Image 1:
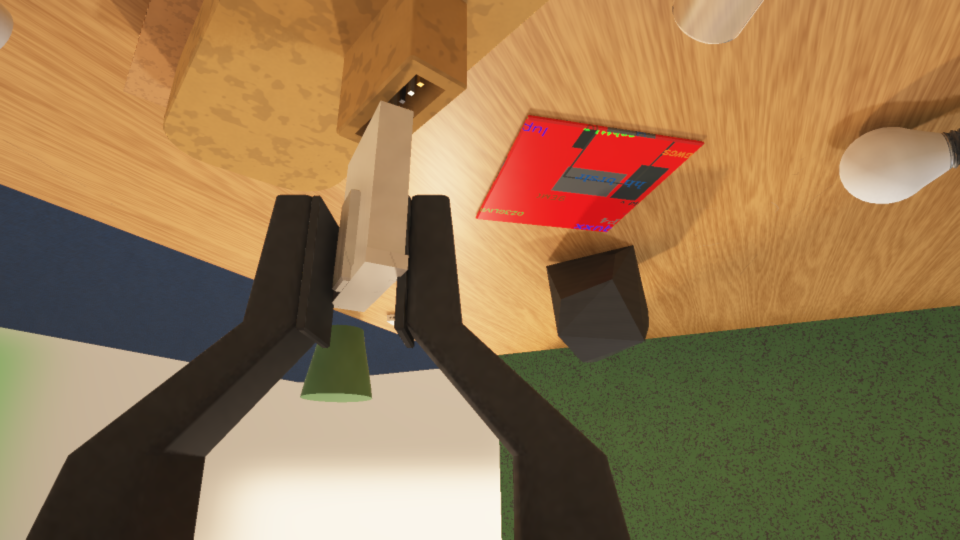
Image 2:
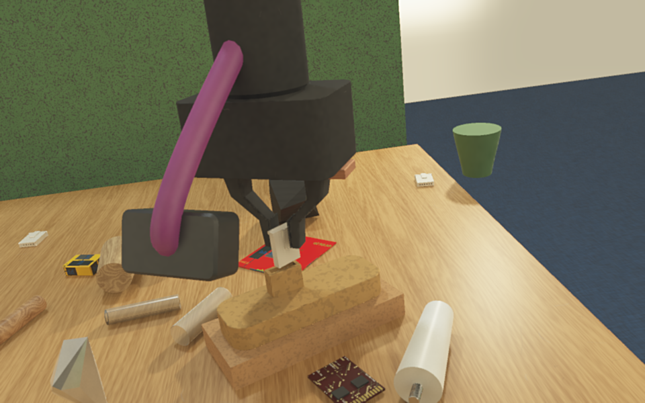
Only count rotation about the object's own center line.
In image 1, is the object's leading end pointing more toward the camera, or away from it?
away
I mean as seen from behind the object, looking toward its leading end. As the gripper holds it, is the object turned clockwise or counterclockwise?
clockwise
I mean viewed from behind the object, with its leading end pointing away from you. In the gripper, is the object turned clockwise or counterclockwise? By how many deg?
clockwise, 27.8 degrees
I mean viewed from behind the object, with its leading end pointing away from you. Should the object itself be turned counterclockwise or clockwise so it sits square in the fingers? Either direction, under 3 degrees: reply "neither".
counterclockwise
